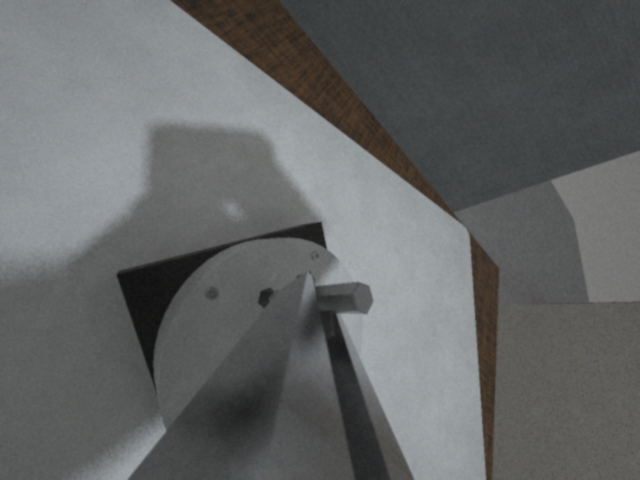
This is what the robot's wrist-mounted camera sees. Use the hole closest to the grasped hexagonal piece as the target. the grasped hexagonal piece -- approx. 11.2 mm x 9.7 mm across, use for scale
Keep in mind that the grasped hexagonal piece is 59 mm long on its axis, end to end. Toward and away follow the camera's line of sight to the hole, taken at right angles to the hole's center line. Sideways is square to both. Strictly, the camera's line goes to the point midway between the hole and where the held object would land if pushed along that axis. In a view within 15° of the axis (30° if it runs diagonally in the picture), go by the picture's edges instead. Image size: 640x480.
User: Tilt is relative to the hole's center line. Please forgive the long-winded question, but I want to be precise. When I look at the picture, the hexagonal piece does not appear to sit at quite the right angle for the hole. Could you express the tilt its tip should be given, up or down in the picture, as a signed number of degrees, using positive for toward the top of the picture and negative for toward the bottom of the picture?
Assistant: +10°
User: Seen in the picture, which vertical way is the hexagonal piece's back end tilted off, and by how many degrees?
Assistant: Up, 10°
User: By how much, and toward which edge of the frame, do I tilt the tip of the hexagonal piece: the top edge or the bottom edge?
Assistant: 10° toward the top edge
